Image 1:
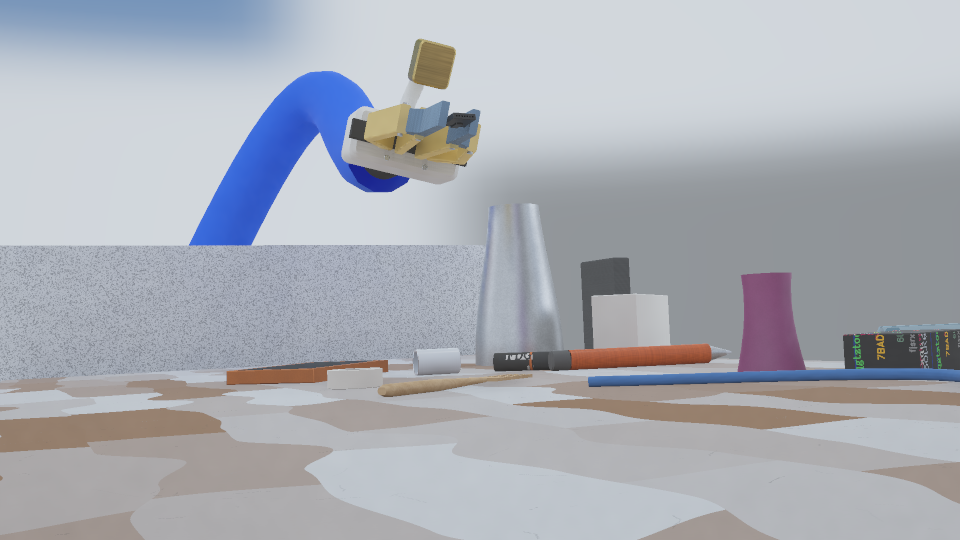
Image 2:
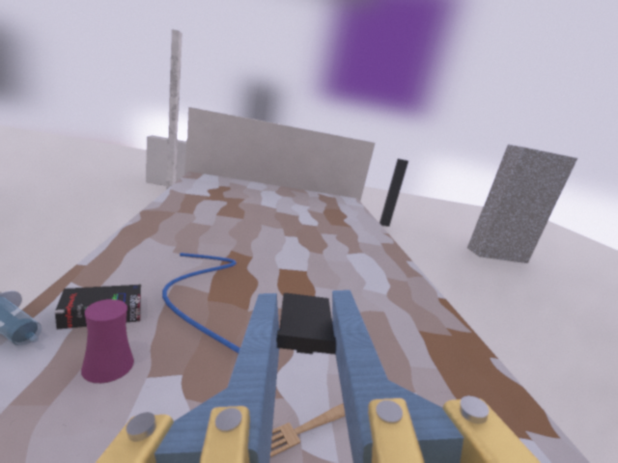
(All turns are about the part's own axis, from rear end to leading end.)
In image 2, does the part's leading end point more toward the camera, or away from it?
Away

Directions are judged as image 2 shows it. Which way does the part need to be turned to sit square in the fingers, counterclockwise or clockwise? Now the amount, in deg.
11 deg counterclockwise

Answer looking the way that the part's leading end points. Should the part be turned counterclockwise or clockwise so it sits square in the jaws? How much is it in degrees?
11 deg counterclockwise

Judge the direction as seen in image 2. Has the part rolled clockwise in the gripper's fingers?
Yes

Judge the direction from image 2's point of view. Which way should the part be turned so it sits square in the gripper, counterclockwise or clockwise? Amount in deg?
11 deg counterclockwise
